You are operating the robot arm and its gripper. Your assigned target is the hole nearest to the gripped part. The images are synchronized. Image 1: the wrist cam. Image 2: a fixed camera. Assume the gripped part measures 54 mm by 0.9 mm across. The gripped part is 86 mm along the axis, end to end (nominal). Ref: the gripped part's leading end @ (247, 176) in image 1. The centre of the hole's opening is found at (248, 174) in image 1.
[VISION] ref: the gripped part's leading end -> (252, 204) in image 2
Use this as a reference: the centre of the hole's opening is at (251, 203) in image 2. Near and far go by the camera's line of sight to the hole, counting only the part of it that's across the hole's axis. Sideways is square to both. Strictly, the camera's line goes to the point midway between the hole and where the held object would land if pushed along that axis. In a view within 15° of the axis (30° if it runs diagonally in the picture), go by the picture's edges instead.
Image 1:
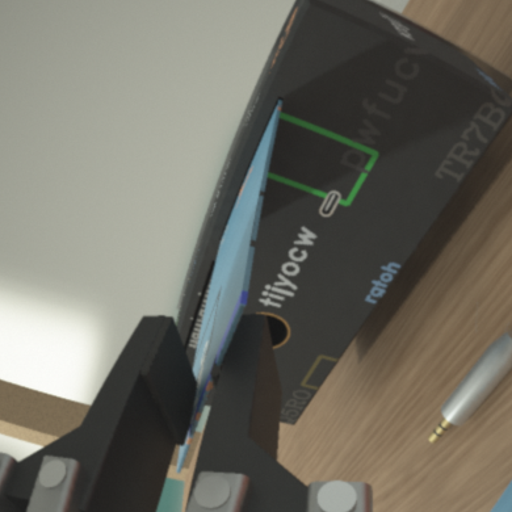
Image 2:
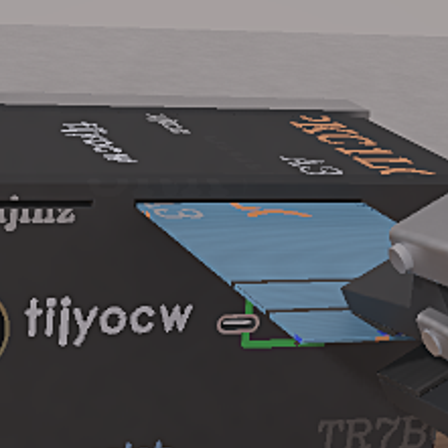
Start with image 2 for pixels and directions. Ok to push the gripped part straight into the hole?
Yes. It's lined up and straight, so guide it straight in.

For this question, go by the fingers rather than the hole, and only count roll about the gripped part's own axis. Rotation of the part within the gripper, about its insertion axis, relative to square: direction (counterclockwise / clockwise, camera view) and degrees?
clockwise, 29°

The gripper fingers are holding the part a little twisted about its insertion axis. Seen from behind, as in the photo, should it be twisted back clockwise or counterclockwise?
Counterclockwise
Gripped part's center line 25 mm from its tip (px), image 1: (237, 219)
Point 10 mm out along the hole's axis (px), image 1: (244, 190)
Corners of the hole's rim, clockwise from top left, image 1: (278, 99), (282, 101), (224, 239), (221, 237)
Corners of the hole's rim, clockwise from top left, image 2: (139, 200), (358, 199), (358, 205), (138, 206)
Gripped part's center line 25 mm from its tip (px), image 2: (298, 237)
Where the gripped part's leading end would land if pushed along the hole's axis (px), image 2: (250, 203)
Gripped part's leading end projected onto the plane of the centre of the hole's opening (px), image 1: (248, 175)

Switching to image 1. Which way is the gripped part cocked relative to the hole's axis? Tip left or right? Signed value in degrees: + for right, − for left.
0
